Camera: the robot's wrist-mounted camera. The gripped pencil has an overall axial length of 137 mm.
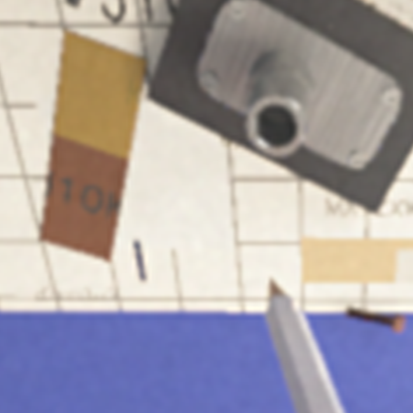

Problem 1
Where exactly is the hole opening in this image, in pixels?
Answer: (276, 127)

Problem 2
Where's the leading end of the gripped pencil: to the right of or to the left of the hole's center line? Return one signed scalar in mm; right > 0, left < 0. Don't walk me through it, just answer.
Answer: +2.8

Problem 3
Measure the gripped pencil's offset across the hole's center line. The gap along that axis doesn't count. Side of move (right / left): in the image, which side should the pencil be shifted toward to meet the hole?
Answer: Left

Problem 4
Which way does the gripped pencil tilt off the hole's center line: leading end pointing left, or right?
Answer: left

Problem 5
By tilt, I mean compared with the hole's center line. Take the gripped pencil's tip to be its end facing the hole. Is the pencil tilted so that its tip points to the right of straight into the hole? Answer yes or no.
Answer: no

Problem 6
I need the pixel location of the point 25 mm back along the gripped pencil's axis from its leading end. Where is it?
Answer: (285, 318)

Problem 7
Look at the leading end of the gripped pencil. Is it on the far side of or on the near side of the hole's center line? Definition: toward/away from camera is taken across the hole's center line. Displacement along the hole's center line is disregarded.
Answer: far side

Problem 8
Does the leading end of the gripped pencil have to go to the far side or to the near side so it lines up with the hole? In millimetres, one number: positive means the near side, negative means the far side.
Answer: +3.3

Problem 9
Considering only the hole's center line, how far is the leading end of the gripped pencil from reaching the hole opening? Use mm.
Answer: Hard to tell at this size: about 80 to 112 mm. A closer look would settle it.

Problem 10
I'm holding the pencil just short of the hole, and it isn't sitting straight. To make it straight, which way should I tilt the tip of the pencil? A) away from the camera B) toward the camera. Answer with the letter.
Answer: B

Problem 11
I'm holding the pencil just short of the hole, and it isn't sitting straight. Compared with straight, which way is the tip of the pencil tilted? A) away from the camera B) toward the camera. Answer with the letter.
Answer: A

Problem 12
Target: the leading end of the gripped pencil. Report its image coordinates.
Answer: (270, 278)
